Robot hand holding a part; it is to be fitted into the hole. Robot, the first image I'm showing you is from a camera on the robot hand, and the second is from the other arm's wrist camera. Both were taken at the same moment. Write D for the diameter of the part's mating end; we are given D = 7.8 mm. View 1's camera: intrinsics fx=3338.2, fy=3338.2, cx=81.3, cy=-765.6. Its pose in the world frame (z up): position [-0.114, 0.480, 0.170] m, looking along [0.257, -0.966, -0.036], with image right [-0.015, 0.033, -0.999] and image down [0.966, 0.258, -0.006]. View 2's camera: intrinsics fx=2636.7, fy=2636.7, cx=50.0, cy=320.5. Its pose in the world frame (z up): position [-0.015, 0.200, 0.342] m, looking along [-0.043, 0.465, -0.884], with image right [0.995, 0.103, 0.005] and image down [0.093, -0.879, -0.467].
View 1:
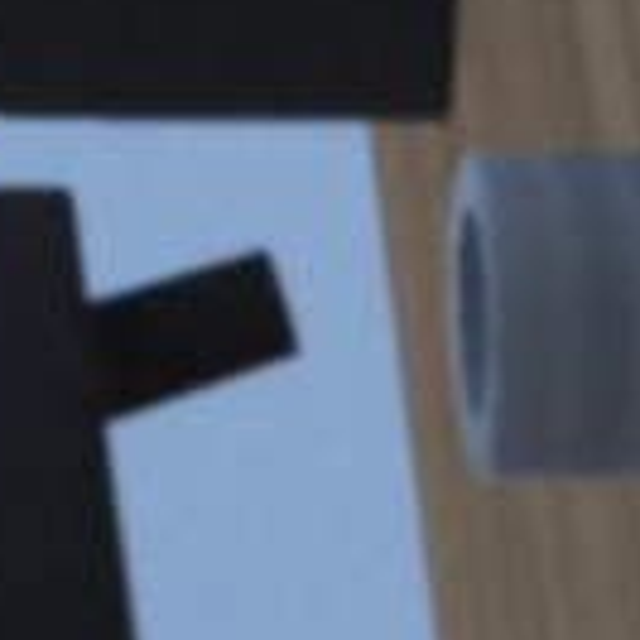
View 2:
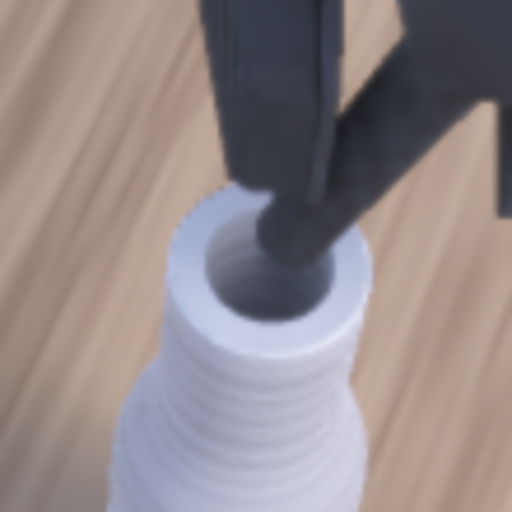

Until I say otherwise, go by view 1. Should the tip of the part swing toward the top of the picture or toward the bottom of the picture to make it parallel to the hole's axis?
down

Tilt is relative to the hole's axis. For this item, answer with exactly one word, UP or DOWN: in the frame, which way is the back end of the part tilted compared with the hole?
DOWN
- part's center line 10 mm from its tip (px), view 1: (119, 355)
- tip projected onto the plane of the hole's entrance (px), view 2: (279, 295)
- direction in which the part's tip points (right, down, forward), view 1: [0.95, -0.32, -0.03]

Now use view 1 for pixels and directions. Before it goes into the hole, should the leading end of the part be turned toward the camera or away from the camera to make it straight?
away
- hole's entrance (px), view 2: (269, 265)
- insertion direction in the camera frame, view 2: [-0.01, 0.47, 0.88]
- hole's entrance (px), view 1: (471, 312)
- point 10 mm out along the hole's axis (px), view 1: (296, 313)
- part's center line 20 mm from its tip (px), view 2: (397, 116)
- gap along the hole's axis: 10 mm
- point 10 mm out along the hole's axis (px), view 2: (279, 207)

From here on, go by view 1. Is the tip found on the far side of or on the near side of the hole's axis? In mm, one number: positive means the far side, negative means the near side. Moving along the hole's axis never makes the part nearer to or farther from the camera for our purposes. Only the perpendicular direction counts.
3
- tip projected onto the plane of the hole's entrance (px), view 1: (463, 299)
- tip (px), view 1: (283, 300)
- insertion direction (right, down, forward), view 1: [1.00, 0.01, 0.04]
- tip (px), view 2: (289, 235)
